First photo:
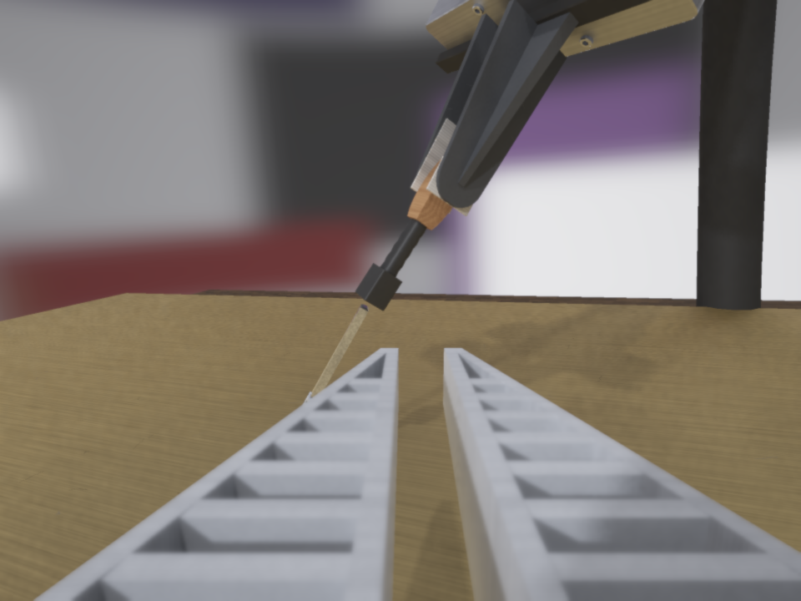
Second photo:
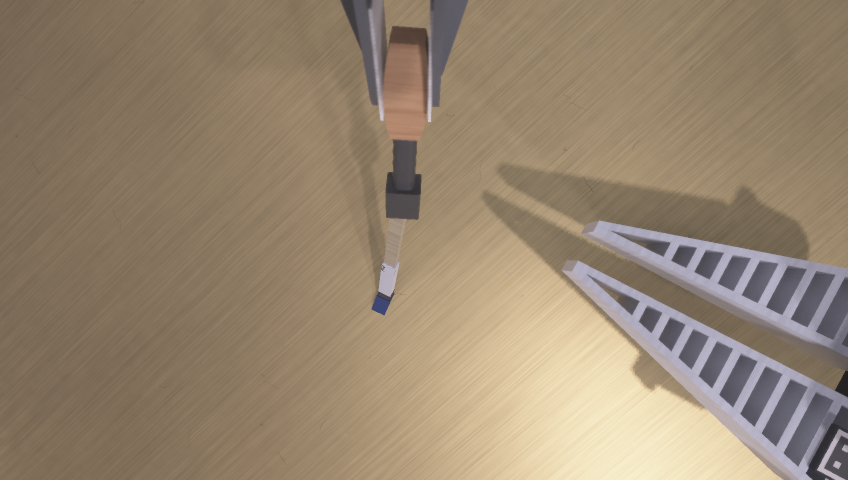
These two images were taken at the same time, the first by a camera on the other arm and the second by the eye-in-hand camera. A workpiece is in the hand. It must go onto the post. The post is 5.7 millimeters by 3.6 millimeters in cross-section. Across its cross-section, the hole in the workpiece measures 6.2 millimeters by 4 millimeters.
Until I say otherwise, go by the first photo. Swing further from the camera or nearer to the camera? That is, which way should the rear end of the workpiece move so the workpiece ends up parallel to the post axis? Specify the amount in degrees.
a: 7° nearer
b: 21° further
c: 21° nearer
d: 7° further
a

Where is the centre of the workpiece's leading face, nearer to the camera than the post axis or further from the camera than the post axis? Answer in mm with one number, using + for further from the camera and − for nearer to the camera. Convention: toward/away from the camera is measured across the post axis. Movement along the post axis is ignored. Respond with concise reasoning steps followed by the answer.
The first photo: leading end at (368, 301), post at (365, 306)
The second photo: leading end at (402, 208), post at (399, 211)
Let g be the gap along the axis, d the offset away from the first photo's camera, and s the offset to the right in the first photo
s ≈ 0.3 mm
In the first photo it looks 2.4 mm out along the axis: 0.98 g + 0.21 d = 2.4
In the second photo it looks 1.3 mm across the axis (right is positive): -0.92 d + 0.38 s = 1.3
Solving: g = 2.7 mm, d = -1.3 mm
So: -1.3

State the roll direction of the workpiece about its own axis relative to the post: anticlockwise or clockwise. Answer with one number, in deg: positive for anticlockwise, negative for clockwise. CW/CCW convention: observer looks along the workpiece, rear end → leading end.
21

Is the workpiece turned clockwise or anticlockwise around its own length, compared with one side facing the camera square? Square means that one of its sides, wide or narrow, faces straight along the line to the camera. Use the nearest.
anticlockwise
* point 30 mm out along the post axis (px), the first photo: (401, 242)
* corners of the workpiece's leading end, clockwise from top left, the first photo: (354, 291), (373, 302), (384, 311), (364, 300)
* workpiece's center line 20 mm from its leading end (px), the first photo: (395, 259)
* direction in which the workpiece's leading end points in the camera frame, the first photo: [-0.54, 0.84, 0.02]
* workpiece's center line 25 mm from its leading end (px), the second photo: (404, 160)
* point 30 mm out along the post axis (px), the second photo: (407, 161)
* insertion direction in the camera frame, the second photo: [-0.14, 0.48, 0.86]
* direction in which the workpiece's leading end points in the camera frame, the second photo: [-0.06, 0.58, 0.81]
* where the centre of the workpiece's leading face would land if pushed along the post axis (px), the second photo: (402, 212)
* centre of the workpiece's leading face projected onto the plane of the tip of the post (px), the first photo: (365, 307)

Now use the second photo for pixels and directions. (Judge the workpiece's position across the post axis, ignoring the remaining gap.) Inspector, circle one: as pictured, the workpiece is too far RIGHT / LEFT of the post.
Right

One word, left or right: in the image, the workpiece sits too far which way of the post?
right

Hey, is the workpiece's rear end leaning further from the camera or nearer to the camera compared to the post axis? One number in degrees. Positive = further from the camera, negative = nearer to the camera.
6

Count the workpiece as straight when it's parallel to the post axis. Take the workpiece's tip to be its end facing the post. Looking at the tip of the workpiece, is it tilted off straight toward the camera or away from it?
Toward
